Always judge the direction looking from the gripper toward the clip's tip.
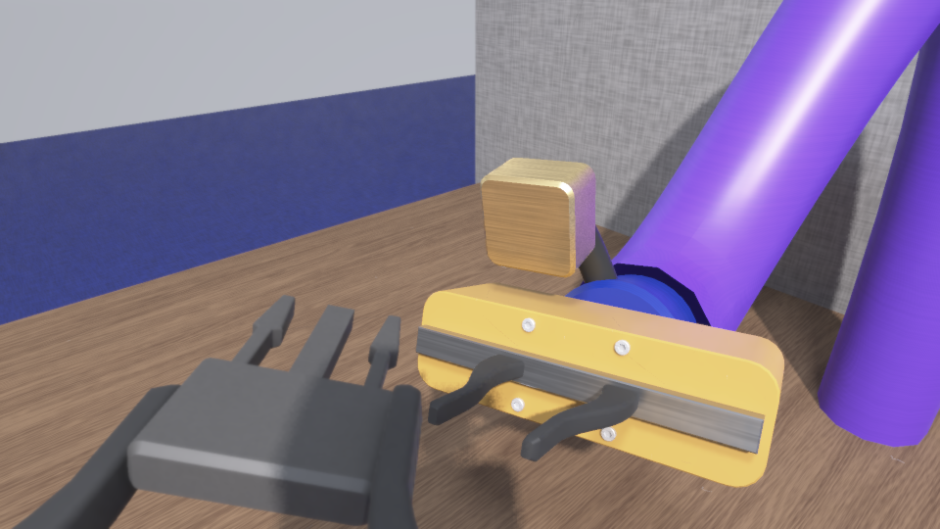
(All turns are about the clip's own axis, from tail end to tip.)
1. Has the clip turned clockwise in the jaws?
Yes

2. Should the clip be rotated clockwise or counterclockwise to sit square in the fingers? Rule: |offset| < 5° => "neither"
Counterclockwise
